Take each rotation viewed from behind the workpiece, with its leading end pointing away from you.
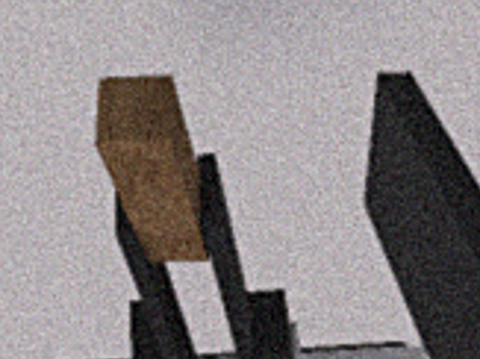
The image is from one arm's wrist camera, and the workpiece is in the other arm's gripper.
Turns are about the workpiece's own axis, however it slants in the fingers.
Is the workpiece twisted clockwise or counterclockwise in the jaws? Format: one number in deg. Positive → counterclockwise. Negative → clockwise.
+4.6

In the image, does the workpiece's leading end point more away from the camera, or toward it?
toward
